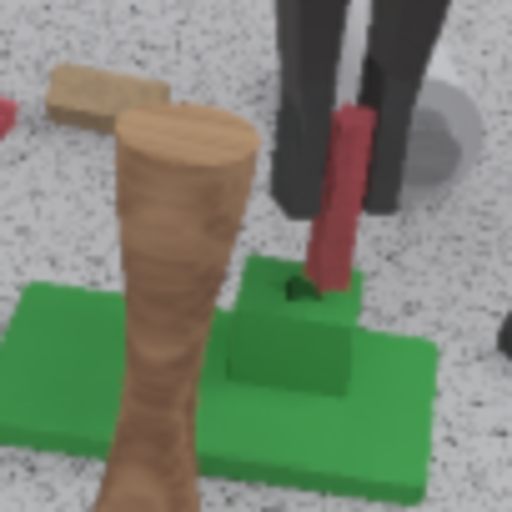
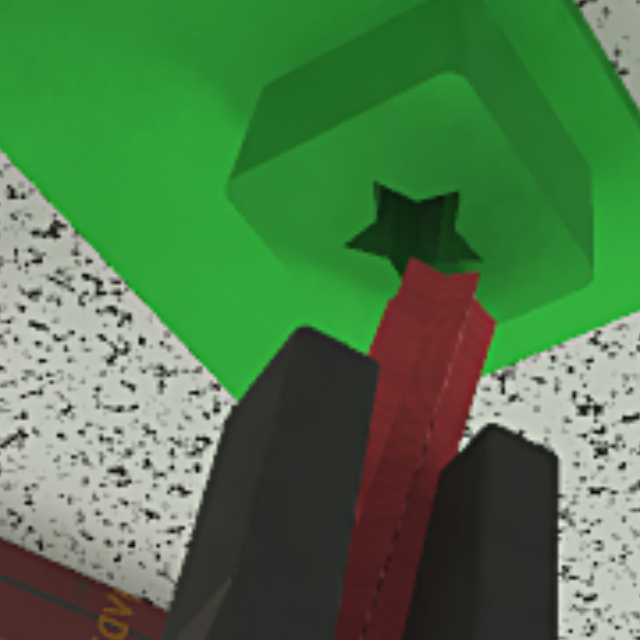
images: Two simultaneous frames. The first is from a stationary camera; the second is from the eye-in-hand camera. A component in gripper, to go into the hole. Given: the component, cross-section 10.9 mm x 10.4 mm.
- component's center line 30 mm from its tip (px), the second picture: (355, 550)
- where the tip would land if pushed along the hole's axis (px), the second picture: (446, 277)
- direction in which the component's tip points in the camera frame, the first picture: [-0.11, 0.81, 0.57]
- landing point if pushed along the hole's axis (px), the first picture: (327, 293)
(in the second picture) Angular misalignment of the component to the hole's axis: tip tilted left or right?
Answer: right
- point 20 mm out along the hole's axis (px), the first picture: (311, 208)
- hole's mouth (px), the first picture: (300, 289)
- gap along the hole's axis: 3.3 mm
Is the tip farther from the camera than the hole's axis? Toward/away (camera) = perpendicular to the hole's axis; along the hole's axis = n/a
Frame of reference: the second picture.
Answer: yes
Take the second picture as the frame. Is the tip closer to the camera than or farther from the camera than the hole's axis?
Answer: farther
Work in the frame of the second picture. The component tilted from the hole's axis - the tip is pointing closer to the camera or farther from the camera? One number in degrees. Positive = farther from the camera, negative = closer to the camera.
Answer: -7
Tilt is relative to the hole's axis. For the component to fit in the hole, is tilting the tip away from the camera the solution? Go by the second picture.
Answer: Yes
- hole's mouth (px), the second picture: (414, 234)
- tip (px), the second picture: (443, 298)
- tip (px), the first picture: (329, 280)
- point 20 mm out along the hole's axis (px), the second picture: (392, 371)
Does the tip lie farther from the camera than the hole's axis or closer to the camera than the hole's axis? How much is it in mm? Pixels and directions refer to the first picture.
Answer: closer, 0.2 mm
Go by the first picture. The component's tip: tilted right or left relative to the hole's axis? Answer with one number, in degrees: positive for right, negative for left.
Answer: 0
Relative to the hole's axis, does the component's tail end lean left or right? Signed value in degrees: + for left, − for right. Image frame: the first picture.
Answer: 0
